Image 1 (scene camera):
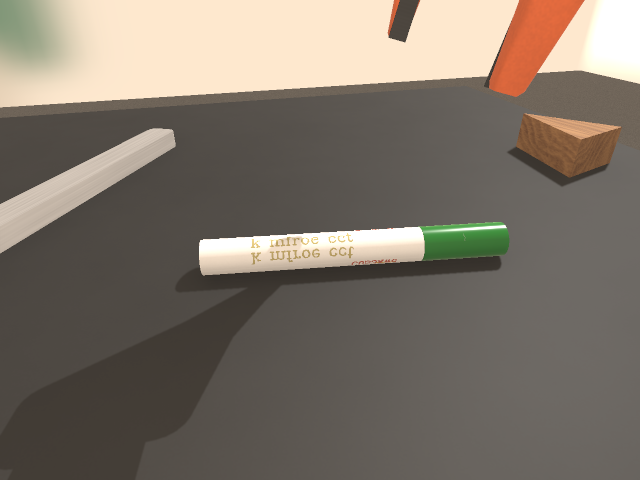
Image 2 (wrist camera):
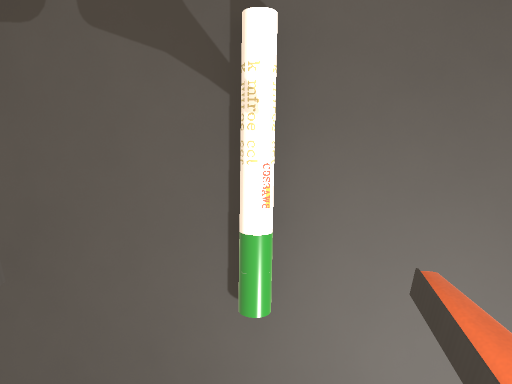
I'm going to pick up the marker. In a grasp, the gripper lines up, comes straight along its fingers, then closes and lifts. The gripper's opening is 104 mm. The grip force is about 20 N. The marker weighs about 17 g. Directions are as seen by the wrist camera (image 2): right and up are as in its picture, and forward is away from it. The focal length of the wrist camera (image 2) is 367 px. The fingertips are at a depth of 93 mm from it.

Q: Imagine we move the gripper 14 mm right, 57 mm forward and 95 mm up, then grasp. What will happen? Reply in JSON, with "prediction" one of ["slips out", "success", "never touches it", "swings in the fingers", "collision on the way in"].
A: {"prediction": "never touches it"}

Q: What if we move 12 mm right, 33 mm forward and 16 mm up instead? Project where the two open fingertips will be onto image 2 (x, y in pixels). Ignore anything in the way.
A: [104, 202] and [407, 213]
